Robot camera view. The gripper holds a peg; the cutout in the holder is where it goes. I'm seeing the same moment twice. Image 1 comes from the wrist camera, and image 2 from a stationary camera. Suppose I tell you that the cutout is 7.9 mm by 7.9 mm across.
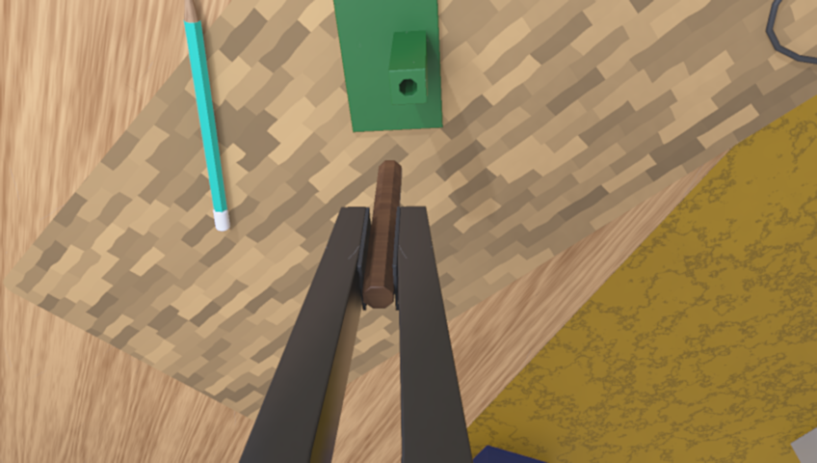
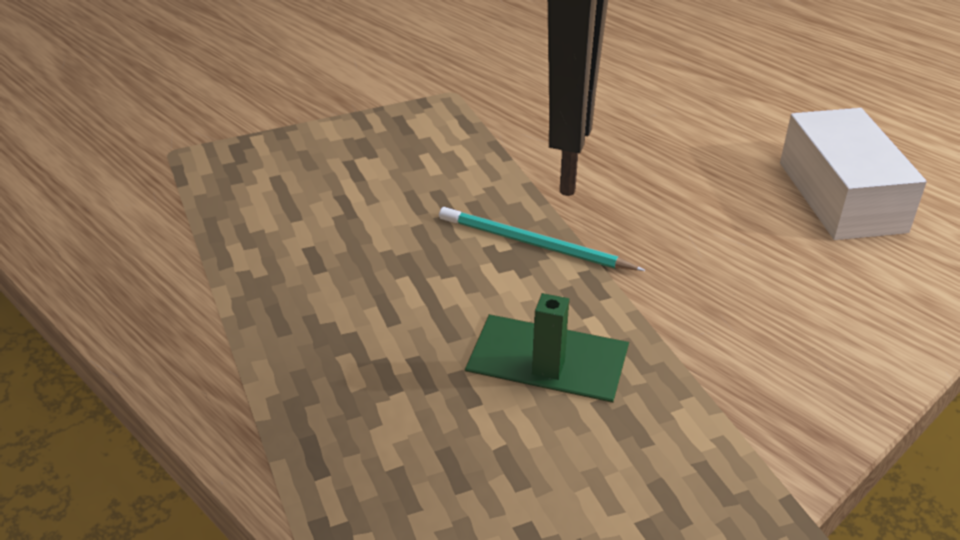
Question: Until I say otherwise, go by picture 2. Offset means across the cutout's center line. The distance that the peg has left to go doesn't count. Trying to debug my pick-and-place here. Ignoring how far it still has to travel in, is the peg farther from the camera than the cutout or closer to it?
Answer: Farther
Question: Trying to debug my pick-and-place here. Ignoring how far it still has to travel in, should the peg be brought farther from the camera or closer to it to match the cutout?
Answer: Closer
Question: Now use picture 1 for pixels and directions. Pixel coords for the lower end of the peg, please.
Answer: (390, 169)
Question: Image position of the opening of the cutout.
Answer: (408, 87)
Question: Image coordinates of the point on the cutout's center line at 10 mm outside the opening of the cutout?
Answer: (407, 97)
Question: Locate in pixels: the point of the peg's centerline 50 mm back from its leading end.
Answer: (380, 270)
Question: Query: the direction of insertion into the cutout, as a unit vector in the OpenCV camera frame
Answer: [0.02, -0.62, 0.79]
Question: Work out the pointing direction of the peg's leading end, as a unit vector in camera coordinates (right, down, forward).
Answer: [0.02, -0.62, 0.79]
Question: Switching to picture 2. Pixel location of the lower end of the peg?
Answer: (567, 191)
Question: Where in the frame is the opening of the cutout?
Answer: (552, 304)
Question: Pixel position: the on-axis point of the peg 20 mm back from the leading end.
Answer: (569, 158)
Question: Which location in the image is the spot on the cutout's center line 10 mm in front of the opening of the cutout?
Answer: (553, 290)
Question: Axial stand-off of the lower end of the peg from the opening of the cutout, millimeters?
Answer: 73.5 mm
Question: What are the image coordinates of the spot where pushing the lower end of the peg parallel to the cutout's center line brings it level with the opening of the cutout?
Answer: (560, 301)
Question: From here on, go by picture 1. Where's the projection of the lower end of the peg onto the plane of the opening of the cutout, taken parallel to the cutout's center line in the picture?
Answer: (399, 80)
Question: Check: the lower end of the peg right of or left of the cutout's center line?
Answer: Left
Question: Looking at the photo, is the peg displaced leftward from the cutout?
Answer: Yes
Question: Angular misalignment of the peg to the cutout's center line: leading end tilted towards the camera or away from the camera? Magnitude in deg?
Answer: 0 degrees
